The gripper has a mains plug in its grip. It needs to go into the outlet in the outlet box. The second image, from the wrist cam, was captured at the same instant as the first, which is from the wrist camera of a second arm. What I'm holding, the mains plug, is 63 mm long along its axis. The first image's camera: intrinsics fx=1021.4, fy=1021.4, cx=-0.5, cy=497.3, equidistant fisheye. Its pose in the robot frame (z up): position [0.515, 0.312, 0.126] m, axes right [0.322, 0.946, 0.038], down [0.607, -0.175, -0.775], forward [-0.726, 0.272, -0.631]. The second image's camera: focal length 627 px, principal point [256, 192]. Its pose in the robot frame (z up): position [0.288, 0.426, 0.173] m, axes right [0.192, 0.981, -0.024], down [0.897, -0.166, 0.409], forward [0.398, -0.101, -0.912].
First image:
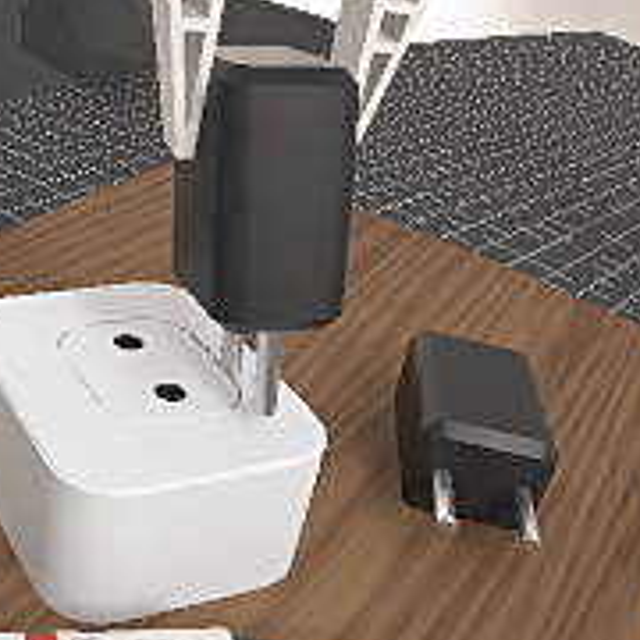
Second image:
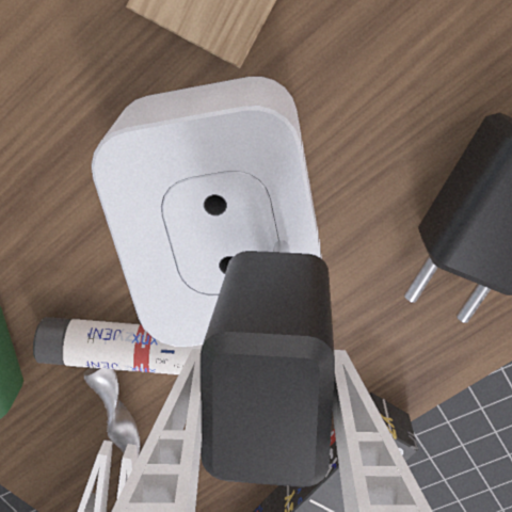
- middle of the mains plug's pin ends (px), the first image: [246, 391]
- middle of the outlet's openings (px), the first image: [148, 366]
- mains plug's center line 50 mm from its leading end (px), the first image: [262, 129]
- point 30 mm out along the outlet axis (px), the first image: [167, 226]
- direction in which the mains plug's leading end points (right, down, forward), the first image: [0.04, 0.85, 0.52]
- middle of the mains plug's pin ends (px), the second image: [280, 279]
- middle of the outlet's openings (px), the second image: [222, 236]
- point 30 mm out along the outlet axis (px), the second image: [213, 298]
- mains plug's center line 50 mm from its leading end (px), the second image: [269, 380]
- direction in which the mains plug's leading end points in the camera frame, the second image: [0.08, -0.28, 0.96]
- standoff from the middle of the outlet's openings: 1.7 mm
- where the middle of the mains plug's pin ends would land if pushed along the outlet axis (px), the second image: [280, 275]
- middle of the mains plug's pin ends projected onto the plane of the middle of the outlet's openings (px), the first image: [245, 399]

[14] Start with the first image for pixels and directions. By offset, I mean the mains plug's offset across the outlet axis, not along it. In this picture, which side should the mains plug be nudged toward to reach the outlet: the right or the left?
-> It should be nudged toward the left.

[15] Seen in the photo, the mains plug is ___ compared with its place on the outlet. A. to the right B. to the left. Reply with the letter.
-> A

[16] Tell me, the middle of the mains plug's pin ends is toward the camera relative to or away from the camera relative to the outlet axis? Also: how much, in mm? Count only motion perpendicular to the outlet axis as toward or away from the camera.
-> toward, 5.5 mm

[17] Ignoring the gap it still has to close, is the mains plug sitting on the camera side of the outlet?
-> Yes

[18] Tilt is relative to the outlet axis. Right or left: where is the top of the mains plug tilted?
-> left

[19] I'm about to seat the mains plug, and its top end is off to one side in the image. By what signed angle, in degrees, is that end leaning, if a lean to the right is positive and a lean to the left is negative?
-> -6°

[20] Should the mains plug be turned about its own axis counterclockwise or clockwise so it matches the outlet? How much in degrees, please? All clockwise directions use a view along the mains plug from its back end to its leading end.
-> counterclockwise, 12°

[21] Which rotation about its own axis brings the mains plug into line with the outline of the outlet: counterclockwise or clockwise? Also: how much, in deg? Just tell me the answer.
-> counterclockwise, 12°

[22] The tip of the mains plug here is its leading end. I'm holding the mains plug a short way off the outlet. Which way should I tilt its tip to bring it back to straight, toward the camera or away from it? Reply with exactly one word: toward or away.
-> away

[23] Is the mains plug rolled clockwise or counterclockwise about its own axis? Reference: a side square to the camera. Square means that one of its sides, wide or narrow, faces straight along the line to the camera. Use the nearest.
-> counterclockwise
